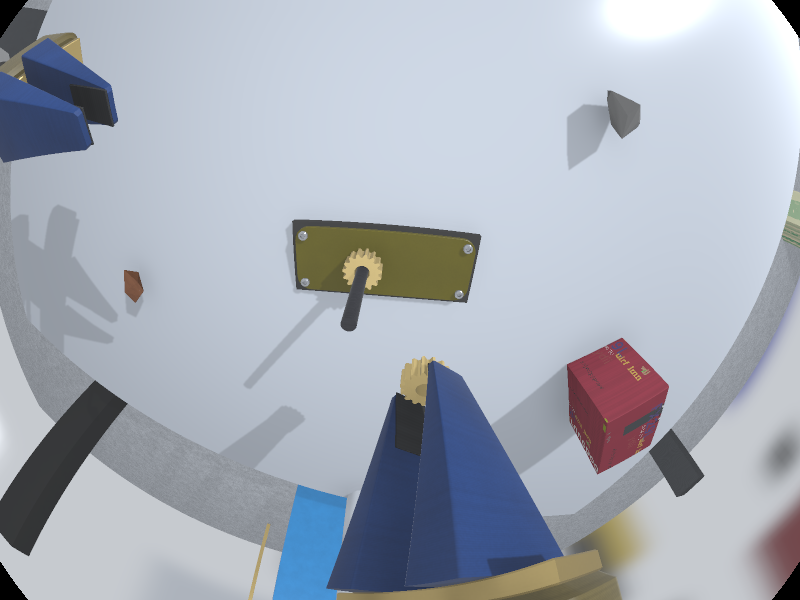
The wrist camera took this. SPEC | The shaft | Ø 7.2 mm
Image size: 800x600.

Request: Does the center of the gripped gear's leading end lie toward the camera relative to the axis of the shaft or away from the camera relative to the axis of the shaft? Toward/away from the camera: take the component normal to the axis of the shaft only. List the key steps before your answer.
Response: Leading end at (426, 373), shaft at (348, 324)
Gap along the axis ≈ 2.8 mm
Pushed straight on, it lands at (425, 369)
Its miss has a component of 41.4 px away from the camera
Scale that way ≈ 1.68 px/mm
Offset = 41.4 / 1.68 = 24.6 mm
So: away
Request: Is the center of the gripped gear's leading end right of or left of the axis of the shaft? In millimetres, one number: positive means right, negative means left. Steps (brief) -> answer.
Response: Leading end at (426, 373), shaft at (348, 324)
Gap along the axis ≈ 2.8 mm
Pushed straight on, it lands at (425, 369)
Its miss has a component of 79.6 px right
Scale that way ≈ 2.19 px/mm
Offset = 79.6 / 2.19 = 36.3 mm
So: 36.3
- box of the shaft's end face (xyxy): [340, 317, 356, 331]
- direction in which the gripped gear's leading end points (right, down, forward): [0.08, -0.53, 0.84]
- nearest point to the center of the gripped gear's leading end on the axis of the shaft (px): (347, 328)
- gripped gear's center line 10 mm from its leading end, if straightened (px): (427, 389)
